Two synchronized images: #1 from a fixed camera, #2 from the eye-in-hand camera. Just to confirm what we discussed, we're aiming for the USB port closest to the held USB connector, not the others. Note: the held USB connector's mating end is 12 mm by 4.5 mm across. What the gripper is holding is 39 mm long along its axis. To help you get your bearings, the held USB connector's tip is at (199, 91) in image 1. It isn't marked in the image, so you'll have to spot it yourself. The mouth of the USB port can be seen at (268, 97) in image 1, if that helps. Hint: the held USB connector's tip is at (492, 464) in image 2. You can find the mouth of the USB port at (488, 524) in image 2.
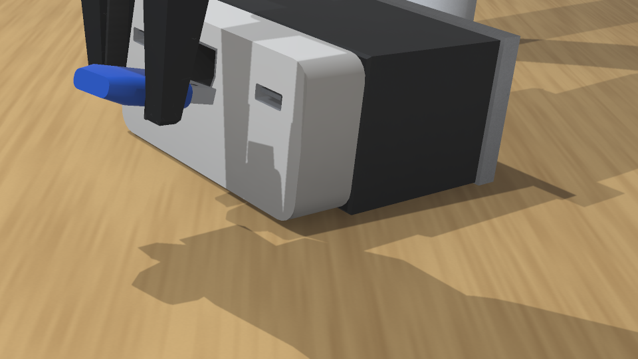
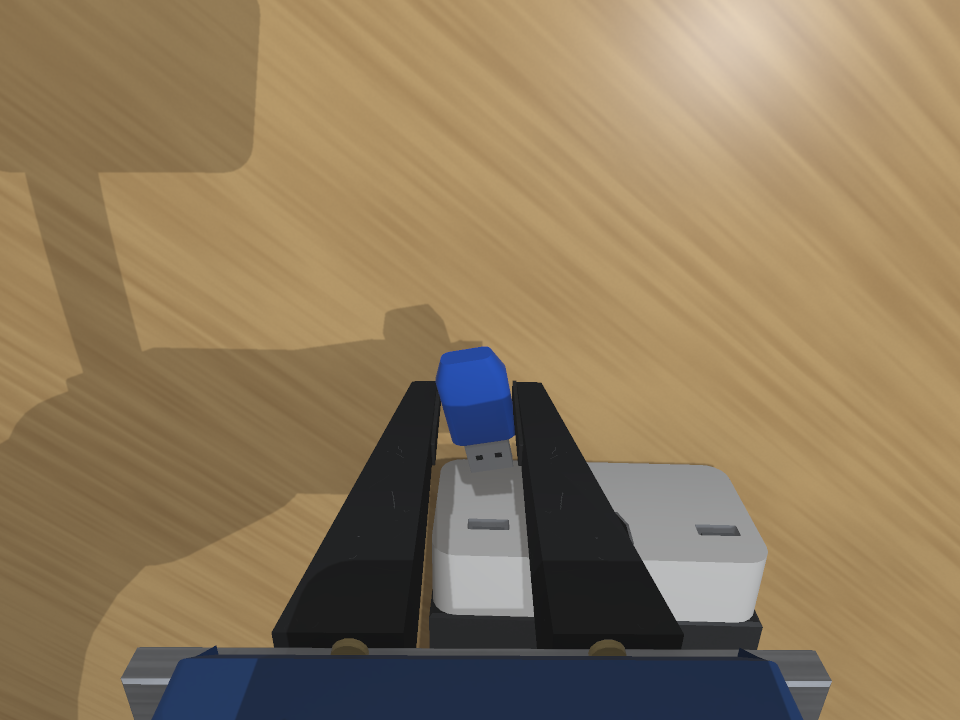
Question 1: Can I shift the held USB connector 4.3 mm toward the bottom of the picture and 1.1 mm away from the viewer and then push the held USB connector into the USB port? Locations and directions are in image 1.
Not yet. Swing the held USB connector's rear end 8° toward the bottom of the picture and 15° away from the viewer, pivoting on its leading end. Then make that move, and guide it straight in.
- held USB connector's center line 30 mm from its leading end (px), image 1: (119, 85)
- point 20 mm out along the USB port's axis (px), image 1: (212, 105)
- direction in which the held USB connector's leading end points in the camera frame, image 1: [0.57, -0.02, 0.82]
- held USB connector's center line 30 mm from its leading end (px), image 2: (472, 383)
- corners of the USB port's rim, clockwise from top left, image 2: (468, 518), (509, 519), (509, 530), (467, 529)
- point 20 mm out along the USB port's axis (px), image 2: (489, 468)
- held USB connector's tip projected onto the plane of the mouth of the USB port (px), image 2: (490, 533)
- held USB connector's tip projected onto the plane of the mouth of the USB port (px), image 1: (268, 82)

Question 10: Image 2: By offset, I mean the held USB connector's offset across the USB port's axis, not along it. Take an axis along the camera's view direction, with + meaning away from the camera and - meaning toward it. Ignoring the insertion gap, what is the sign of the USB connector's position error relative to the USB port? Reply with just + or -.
-
